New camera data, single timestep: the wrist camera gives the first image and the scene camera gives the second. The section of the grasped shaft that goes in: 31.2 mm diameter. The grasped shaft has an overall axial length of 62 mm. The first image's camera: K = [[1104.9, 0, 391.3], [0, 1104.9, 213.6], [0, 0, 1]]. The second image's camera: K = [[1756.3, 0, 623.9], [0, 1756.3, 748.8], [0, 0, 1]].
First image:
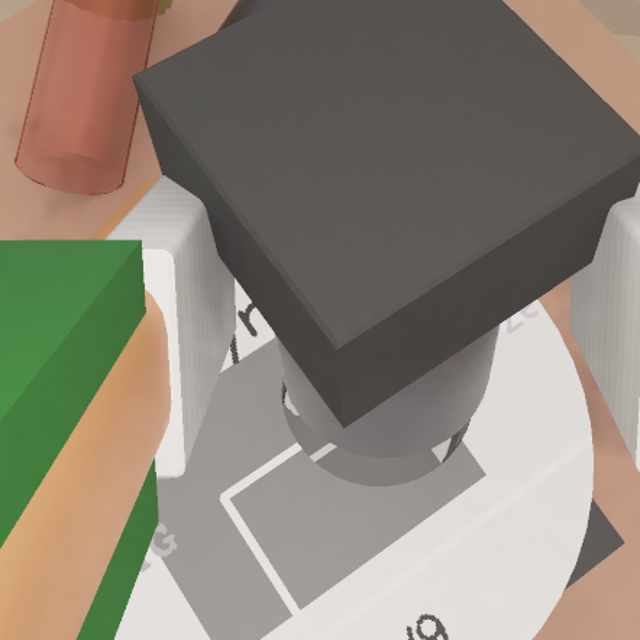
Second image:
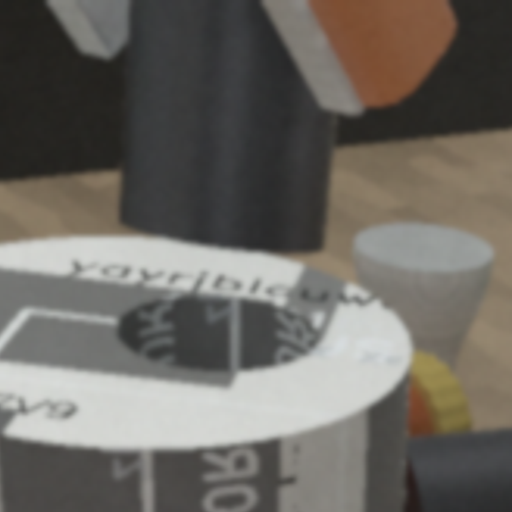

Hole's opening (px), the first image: [378, 387]
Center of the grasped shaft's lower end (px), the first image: [386, 357]
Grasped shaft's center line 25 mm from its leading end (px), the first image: [386, 278]
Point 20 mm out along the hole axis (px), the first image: [389, 358]
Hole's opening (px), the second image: [218, 332]
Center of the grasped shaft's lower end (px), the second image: [222, 233]
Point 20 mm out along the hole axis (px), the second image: [216, 207]
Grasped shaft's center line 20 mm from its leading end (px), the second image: [232, 97]
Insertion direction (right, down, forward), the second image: [-0.12, 0.82, 0.56]
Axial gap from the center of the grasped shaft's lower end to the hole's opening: 1.56 cm
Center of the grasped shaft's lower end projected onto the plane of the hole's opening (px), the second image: [223, 330]
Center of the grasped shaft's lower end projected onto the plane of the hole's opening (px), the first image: [378, 379]
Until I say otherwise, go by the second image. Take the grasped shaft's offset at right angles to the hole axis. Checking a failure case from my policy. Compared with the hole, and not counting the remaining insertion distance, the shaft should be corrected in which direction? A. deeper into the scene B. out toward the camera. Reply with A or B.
B
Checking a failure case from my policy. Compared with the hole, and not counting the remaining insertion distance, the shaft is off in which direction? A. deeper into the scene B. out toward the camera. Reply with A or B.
A
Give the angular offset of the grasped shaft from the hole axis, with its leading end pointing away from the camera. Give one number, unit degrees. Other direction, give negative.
-11
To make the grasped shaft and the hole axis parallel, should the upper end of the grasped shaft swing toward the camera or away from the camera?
Toward
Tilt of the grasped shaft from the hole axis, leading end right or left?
Left
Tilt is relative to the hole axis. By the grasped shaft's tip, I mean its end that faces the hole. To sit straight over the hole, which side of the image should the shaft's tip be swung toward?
Right
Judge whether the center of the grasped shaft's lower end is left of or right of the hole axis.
Right
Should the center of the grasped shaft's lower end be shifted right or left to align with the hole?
Left
